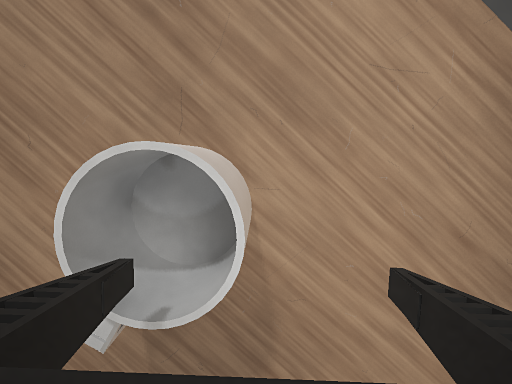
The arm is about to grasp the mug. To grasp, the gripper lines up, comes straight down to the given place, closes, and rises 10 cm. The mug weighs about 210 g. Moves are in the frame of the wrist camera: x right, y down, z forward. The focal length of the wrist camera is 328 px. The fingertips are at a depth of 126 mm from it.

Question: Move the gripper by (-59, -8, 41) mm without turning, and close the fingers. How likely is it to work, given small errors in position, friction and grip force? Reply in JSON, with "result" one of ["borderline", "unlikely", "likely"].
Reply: {"result": "unlikely"}

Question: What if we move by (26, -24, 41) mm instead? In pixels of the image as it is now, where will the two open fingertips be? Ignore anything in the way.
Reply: (215, 206) and (408, 212)

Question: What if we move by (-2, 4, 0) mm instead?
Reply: (127, 283) and (382, 292)

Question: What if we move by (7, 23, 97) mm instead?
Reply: (196, 270) and (340, 276)

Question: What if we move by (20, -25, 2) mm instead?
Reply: (186, 207) and (437, 215)

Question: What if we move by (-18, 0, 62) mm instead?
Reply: (143, 246) and (313, 252)

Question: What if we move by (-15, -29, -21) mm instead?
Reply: (63, 197) and (366, 207)
